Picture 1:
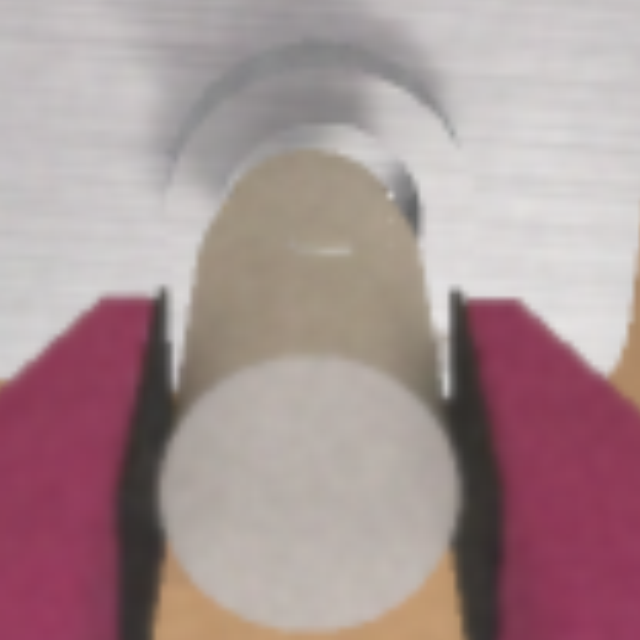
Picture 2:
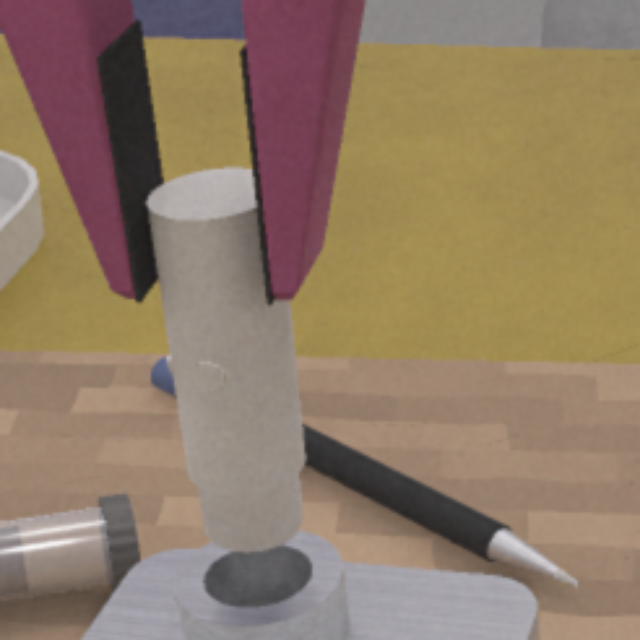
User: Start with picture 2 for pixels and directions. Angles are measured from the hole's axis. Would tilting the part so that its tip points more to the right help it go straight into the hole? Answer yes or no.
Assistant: yes
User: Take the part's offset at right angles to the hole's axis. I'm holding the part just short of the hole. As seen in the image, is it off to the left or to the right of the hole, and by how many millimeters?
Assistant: To the right, 1 mm
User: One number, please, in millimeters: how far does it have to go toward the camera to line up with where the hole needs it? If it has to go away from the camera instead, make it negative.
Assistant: -2 mm
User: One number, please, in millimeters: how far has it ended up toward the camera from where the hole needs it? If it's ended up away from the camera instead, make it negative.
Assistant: +2 mm
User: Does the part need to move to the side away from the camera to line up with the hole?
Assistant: Yes
